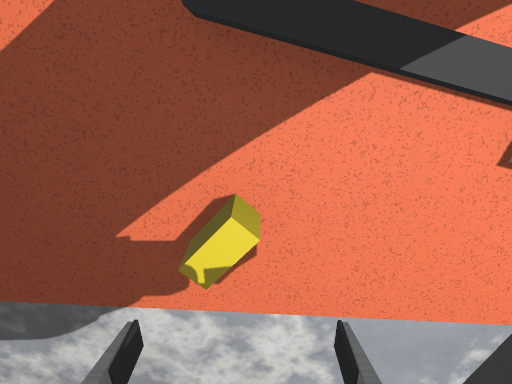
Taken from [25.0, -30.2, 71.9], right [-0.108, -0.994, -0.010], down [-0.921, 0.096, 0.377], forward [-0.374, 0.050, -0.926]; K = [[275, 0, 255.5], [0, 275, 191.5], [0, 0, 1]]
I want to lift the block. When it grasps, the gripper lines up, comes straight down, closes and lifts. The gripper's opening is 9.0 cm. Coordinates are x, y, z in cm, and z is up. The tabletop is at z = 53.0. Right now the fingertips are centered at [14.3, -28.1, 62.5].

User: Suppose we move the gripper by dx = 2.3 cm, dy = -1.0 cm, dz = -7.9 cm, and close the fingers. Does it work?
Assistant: No
